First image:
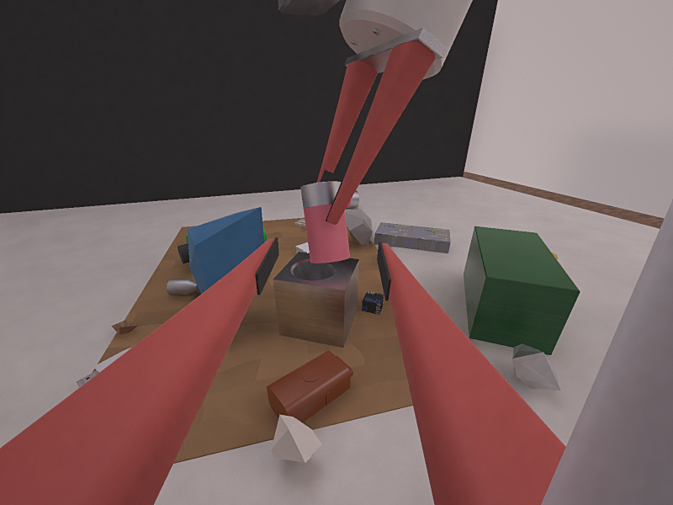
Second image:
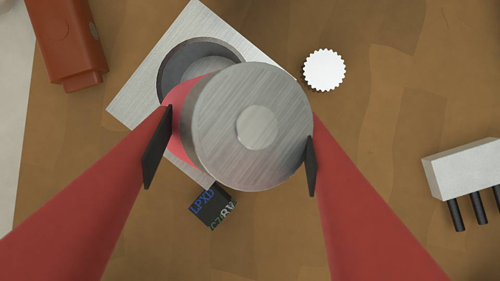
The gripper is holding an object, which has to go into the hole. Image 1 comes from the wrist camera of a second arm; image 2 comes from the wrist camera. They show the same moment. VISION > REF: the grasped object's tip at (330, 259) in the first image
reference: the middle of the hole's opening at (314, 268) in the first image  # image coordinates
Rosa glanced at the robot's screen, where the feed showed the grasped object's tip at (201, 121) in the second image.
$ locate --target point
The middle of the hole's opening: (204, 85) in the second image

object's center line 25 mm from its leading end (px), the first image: (326, 229)
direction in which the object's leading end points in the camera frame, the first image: [0.12, 0.98, 0.14]
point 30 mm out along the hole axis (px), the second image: (193, 78)
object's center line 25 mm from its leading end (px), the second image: (218, 123)
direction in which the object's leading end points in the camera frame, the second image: [-0.33, -0.07, 0.94]
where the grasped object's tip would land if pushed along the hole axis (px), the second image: (202, 121)
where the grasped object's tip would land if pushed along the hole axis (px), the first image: (330, 265)
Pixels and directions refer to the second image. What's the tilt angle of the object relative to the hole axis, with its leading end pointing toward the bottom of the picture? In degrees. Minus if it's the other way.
-1
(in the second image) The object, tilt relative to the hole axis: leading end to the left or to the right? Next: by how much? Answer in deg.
20° left
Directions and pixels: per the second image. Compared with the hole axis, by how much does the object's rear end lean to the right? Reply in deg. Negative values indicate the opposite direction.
+20
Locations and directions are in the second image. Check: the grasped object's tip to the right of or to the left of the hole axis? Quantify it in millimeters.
1 mm left
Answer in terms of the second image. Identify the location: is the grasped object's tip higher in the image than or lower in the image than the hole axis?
lower
